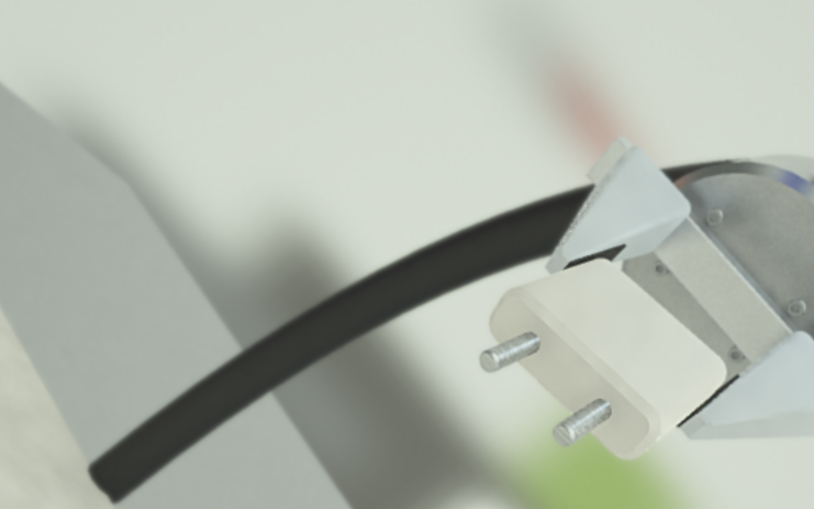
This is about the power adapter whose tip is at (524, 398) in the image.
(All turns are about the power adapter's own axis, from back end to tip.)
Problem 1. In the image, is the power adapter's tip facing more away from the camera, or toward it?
toward

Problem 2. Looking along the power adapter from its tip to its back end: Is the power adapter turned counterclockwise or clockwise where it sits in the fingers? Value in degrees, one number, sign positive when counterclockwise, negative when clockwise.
8.1

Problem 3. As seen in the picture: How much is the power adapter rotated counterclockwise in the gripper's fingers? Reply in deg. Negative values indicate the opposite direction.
8.1
